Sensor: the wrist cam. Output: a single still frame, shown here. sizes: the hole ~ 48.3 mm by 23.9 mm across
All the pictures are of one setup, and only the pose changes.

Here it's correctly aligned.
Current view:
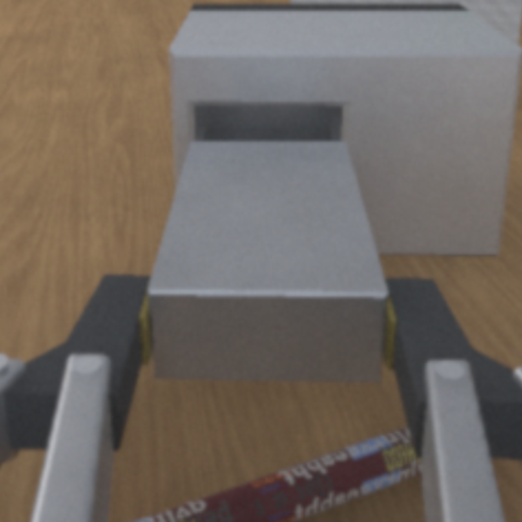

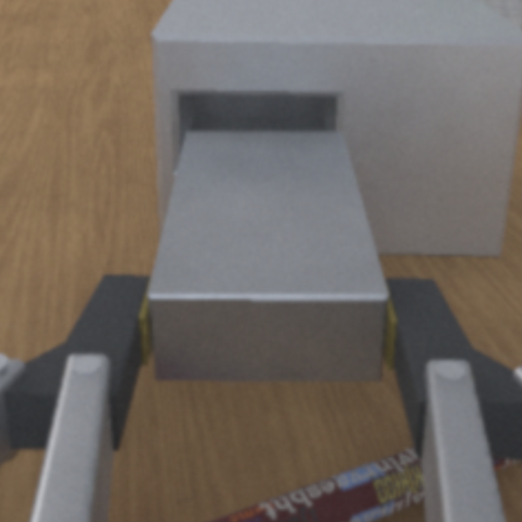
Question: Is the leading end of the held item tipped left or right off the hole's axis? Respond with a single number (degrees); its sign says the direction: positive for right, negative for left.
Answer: -1

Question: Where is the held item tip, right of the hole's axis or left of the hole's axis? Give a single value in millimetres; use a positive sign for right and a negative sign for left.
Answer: 2.3

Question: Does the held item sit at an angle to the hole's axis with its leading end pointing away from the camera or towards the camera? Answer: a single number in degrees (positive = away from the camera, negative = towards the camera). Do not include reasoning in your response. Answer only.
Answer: -1

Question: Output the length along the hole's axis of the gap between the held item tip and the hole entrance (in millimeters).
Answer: 12.4 mm
